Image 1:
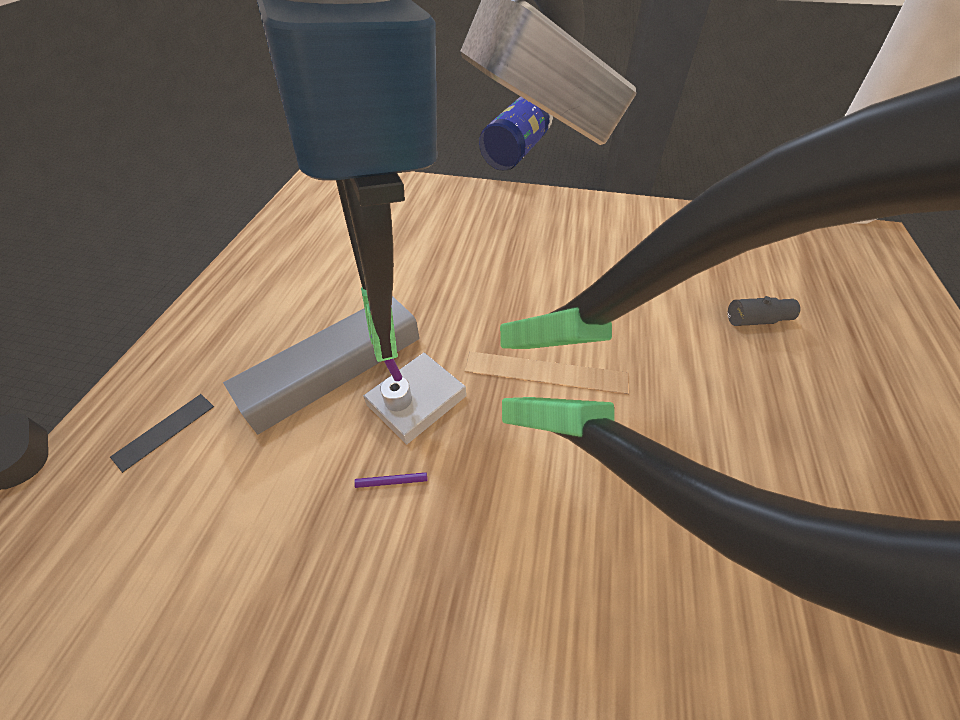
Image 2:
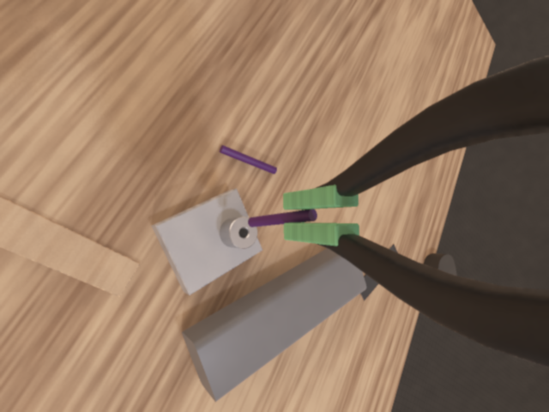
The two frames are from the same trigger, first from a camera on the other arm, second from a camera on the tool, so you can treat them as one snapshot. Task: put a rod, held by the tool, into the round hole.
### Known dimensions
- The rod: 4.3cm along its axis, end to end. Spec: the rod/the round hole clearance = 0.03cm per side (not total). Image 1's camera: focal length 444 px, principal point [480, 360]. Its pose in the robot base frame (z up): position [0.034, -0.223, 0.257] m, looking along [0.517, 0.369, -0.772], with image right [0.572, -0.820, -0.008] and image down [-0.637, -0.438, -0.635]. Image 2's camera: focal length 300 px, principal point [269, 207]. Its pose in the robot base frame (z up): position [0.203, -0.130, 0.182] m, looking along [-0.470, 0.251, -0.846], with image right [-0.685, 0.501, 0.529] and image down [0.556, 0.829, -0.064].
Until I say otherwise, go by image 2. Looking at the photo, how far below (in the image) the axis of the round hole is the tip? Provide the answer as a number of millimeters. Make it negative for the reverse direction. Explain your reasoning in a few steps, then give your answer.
Tip at [251, 222], round hole at [244, 232]
Gap along the axis ≈ 15.2 mm
Pushed straight in, it lands at [239, 222]
Its miss has a component of 10.0 px up in the image
Scale that way ≈ 1.74 px/mm
Offset = 10.0 / 1.74 = 5.7 mm
So: -5.7

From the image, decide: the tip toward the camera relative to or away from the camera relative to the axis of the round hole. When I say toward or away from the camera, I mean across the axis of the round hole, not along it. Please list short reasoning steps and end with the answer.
Image 2: tip at [251, 222], round hole at [244, 232]
Image 1: tip at [398, 377], round hole at [394, 386]
Let g be the gap along the axis, d the offset away from image 2's camera, and s the offset downward in image 2
s ≈ -5.8 mm
In image 2 it looks 4.0 mm out along the axis: 0.46 g + 0.89 d + 0.03 s = 4.0
In image 1 it looks 4.8 mm out along the axis: 0.61 g - 0.02 d + 0.79 s = 4.8
Solving: g = 15.3 mm, d = -3.2 mm
So: toward

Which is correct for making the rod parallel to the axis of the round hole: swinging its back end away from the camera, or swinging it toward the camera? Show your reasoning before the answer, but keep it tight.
Tip at [251, 222]
30 mm back along its center line: [291, 217]
If it were straight, that would be at [284, 220]
The difference has a component of 7.5 px away from the camera
At about 1.81 px/mm, that's 7.5 / 1.81 = 4.1 mm
Its back end leans asin(4.1 / 30) = 8° that way, so its tip points toward the camera
So: toward

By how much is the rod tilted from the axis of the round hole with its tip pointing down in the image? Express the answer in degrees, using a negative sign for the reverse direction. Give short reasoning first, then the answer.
Tip at [251, 222]
30 mm back along its center line: [291, 217]
If it were straight, that would be at [284, 220]
The difference has a component of 3.3 px up in the image
At about 2.22 px/mm, that's 3.3 / 2.22 = 1.5 mm
Its back end leans asin(1.5 / 30) = 3° that way, so its tip points down in the image
So: 3
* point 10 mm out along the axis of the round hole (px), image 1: [392, 377]
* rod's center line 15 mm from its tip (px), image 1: [390, 364]
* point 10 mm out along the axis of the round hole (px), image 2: [252, 232]
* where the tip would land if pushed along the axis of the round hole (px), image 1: [401, 392]

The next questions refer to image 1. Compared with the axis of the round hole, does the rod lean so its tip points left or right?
right

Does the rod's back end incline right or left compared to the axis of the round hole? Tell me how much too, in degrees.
left, 8 deg
